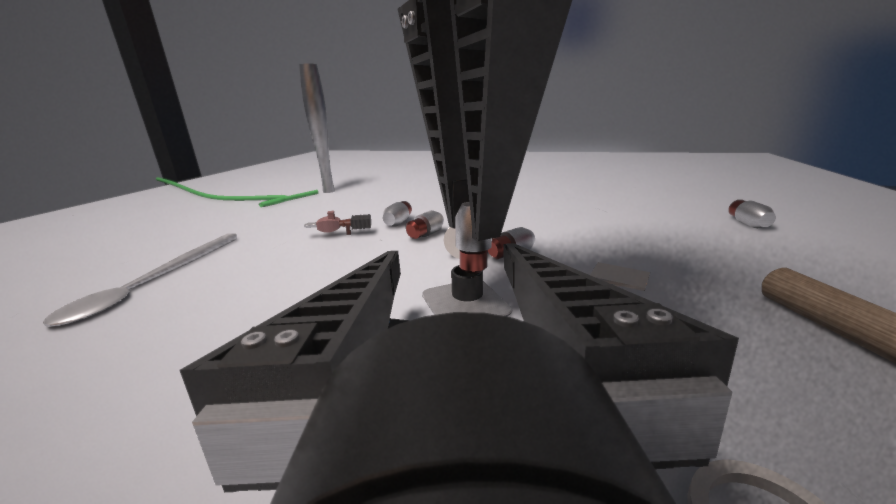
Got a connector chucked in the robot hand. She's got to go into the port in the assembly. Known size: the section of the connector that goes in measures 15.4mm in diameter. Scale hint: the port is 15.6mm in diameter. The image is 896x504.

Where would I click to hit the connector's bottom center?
(473, 269)
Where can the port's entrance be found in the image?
(467, 270)
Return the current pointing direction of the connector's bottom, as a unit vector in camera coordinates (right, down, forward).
[0.02, 0.94, 0.34]
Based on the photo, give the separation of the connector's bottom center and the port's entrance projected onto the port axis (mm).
3 mm
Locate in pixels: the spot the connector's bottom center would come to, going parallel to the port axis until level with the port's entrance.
(473, 275)
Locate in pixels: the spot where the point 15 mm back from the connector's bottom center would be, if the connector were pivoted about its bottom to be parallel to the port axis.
(473, 244)
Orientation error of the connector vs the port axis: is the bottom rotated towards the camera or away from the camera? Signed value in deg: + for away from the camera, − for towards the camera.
-3
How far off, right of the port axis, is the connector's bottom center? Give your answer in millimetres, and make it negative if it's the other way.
+4
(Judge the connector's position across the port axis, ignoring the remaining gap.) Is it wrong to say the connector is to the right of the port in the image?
No
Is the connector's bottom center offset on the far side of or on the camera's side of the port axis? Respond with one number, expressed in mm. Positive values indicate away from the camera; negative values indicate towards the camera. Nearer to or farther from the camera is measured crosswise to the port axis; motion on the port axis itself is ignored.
-6
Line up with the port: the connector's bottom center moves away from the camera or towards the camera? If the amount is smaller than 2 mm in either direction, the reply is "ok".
Away
